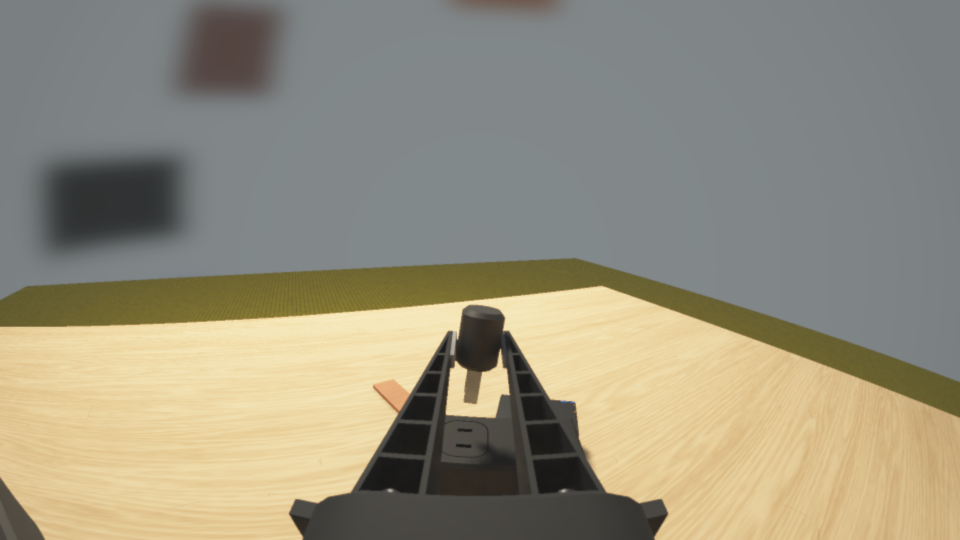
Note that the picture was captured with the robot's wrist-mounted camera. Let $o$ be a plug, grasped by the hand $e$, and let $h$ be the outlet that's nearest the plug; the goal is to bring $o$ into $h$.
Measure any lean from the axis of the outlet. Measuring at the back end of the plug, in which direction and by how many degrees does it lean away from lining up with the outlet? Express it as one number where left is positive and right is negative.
-5°

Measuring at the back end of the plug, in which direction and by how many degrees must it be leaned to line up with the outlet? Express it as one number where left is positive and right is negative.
+5°

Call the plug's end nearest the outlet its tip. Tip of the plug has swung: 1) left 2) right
1

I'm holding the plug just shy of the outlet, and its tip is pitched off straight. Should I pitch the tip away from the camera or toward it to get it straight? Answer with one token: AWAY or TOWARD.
AWAY

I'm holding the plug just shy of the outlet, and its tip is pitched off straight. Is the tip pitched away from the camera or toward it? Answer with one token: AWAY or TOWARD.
TOWARD

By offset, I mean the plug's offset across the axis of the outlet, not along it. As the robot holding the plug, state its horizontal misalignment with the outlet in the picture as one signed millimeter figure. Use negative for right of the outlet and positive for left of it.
-2 mm

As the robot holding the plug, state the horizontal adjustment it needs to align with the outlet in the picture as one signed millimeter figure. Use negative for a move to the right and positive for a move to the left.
+2 mm

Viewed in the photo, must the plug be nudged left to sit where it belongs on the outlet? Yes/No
Yes

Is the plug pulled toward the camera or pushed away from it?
pushed
